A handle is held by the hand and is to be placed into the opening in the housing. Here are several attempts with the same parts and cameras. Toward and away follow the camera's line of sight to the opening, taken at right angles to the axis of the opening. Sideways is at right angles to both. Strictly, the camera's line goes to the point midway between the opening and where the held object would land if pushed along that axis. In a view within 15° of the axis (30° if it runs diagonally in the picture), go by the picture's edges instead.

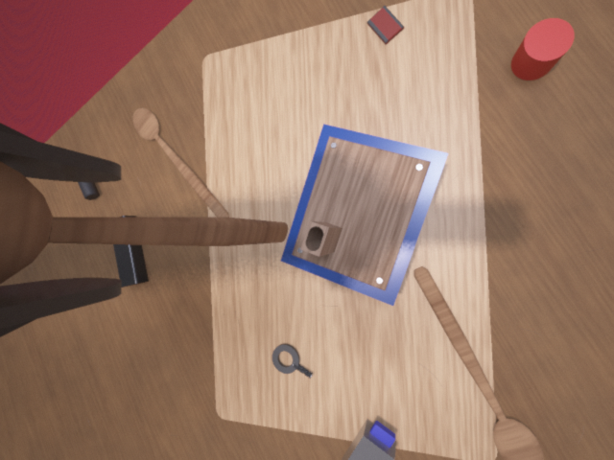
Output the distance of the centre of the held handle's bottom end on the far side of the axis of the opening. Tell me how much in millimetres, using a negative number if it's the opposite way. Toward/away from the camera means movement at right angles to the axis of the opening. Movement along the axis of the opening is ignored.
15.5
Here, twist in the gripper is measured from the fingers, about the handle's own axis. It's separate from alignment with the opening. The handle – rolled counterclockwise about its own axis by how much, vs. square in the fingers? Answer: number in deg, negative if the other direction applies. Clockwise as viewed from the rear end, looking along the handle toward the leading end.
-15
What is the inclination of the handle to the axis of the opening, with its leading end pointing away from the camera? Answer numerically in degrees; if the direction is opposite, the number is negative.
0
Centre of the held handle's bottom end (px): [284, 232]
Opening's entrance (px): [314, 238]
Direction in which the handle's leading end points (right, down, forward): [0.31, 0.01, 0.95]
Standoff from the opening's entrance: 7.9 mm

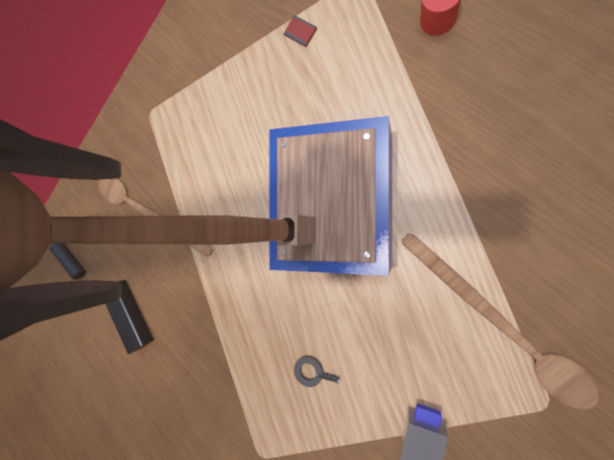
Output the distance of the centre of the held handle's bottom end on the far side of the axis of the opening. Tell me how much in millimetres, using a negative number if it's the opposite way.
0.0
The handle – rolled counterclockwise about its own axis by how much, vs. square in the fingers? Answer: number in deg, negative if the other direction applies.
0
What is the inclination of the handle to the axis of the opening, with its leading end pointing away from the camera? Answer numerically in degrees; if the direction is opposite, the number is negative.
0
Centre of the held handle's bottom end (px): [285, 230]
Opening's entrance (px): [287, 230]
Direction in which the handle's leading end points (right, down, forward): [0.31, 0.00, 0.95]
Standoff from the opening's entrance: 3.2 mm

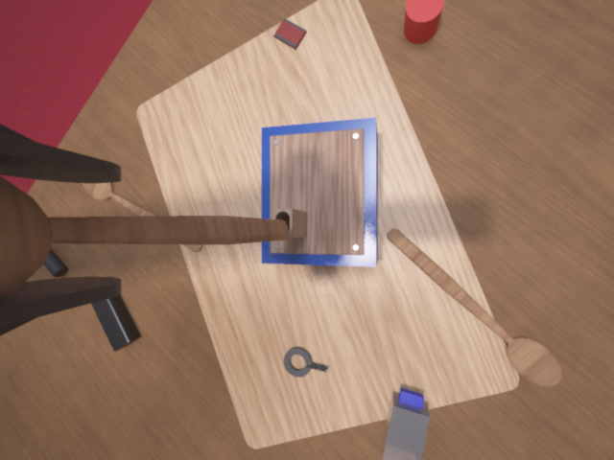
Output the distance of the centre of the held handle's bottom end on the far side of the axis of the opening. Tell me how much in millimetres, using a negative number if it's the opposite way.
-5.6
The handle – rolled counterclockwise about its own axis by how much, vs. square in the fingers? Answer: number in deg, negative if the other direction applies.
16
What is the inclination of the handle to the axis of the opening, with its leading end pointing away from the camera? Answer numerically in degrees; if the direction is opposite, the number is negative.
-4
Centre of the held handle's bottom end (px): [285, 230]
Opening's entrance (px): [282, 223]
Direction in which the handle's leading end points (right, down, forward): [0.31, 0.00, 0.95]
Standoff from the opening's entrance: 11.5 mm

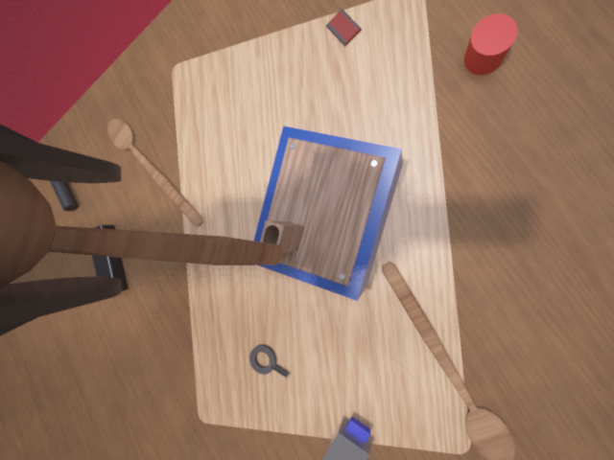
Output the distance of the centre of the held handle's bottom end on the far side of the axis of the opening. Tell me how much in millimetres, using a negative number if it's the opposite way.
-5.5
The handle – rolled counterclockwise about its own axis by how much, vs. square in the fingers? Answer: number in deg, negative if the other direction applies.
-16
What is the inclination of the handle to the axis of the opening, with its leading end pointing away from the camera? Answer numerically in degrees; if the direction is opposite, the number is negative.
3
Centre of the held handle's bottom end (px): [278, 255]
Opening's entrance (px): [271, 237]
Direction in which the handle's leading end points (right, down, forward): [0.28, 0.10, 0.95]
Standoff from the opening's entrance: 4.0 mm

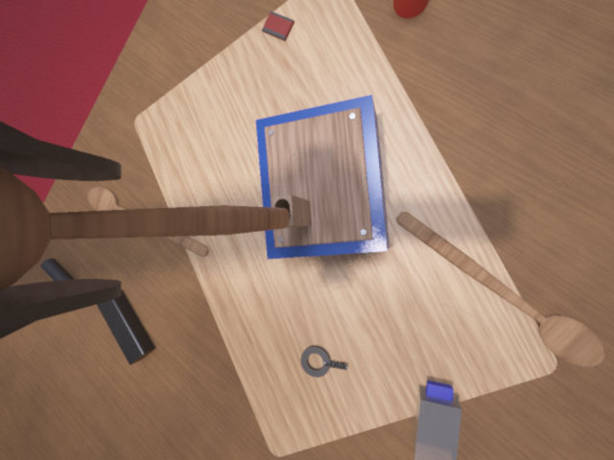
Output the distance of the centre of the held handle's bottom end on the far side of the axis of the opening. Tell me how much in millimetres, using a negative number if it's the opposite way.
-3.9
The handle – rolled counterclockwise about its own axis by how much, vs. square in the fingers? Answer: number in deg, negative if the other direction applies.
0
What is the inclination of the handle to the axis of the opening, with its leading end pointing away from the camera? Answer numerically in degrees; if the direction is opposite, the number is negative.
-1
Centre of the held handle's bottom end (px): [286, 218]
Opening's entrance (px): [282, 211]
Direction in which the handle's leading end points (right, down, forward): [0.32, -0.05, 0.95]
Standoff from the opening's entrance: 2.8 mm

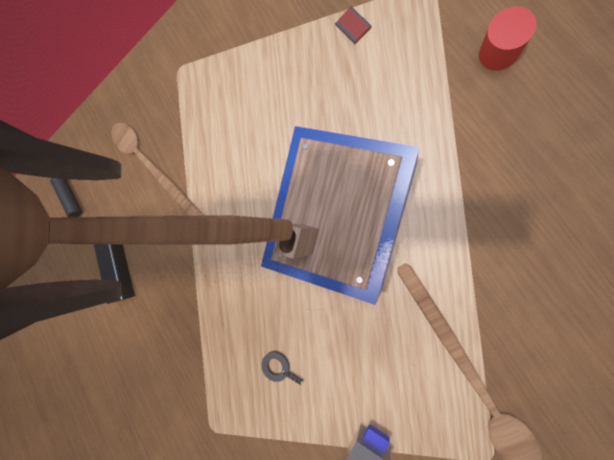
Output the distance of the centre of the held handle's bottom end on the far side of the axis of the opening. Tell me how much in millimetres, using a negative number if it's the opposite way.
-1.6
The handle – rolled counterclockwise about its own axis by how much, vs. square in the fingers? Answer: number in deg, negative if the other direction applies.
-5
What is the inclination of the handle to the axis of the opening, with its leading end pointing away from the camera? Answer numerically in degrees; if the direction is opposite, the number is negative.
-1
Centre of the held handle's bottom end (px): [289, 229]
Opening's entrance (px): [287, 240]
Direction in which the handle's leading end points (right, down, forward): [0.34, 0.00, 0.94]
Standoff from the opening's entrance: 0.2 mm

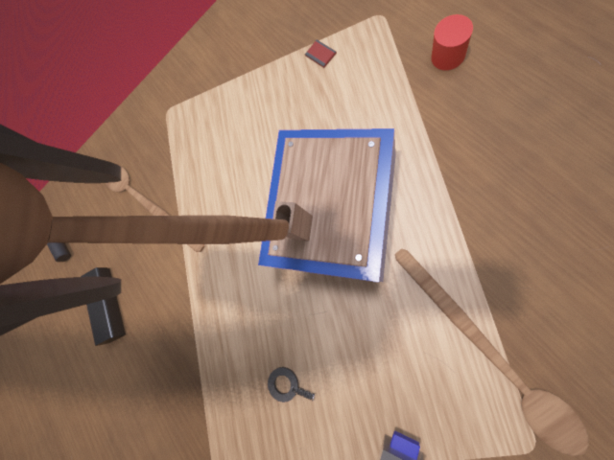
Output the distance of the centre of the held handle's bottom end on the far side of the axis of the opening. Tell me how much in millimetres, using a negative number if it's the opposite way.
-5.4
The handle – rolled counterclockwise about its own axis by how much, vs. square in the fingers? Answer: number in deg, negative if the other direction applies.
-16
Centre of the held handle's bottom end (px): [285, 229]
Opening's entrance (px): [283, 216]
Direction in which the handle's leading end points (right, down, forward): [0.31, 0.00, 0.95]
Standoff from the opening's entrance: 0.9 mm

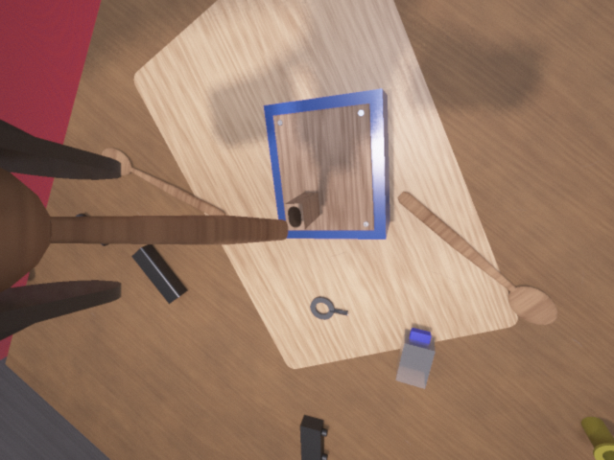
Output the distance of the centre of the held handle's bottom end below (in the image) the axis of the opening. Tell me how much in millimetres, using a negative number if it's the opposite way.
-0.5
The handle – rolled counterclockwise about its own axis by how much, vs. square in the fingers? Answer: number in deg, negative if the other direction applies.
0
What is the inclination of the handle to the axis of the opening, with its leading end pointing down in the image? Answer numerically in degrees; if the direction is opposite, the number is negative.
18
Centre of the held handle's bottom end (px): [285, 230]
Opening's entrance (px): [294, 217]
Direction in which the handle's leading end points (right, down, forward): [0.31, 0.00, 0.95]
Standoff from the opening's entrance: 28.1 mm
